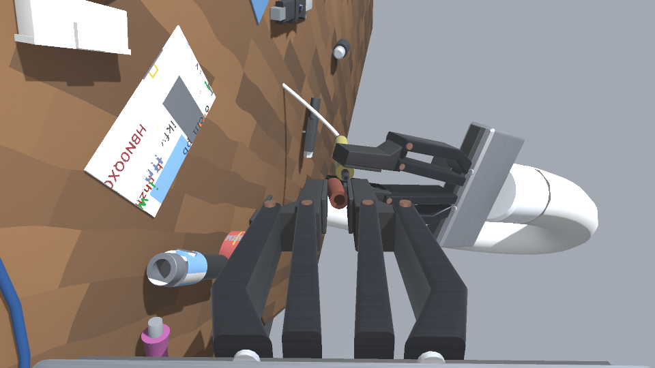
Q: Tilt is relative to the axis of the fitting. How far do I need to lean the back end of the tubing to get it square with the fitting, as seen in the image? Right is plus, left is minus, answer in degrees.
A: -7°

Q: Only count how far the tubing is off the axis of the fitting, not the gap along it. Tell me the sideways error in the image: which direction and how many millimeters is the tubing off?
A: Left, 7.8 mm

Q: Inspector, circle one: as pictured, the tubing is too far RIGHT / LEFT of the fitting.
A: Left

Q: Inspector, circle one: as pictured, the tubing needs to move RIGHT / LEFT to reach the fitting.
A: Right

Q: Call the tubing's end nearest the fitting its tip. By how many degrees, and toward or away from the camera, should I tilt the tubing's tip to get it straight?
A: 2 degrees, toward the camera.

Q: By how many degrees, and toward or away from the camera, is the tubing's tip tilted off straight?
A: 2 degrees, away from the camera.

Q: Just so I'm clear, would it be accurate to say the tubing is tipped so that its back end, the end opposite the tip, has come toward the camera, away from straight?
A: Yes

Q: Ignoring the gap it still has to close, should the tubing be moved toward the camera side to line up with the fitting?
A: No
